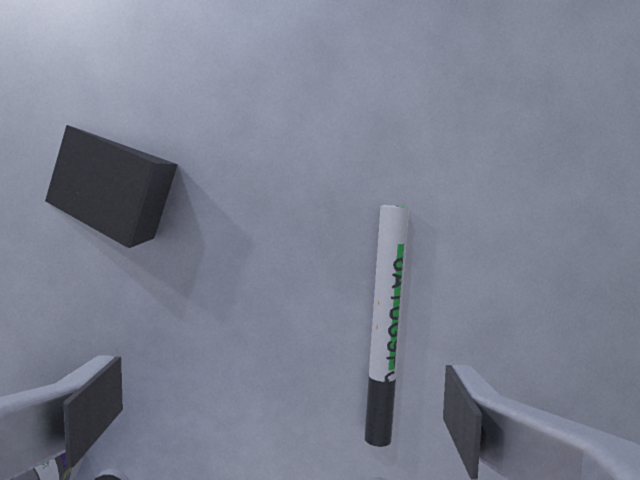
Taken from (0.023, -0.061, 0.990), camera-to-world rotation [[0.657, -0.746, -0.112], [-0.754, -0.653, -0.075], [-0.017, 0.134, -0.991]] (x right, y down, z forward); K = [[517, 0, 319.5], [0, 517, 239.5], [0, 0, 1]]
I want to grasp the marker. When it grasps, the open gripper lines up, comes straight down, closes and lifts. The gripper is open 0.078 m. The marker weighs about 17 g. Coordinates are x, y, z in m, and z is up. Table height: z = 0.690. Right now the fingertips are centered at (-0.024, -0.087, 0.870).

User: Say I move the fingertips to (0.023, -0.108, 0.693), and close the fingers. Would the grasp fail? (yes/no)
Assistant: no

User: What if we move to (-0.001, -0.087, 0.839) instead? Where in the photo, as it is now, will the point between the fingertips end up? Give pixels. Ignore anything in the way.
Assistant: (342, 288)

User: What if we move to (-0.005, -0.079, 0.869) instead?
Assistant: (310, 308)

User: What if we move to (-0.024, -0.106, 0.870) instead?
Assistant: (338, 436)

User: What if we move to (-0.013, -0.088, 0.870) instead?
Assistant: (313, 359)

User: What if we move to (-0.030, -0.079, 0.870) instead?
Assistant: (241, 386)

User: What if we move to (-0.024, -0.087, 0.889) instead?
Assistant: (274, 426)

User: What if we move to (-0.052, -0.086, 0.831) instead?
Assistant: (233, 397)
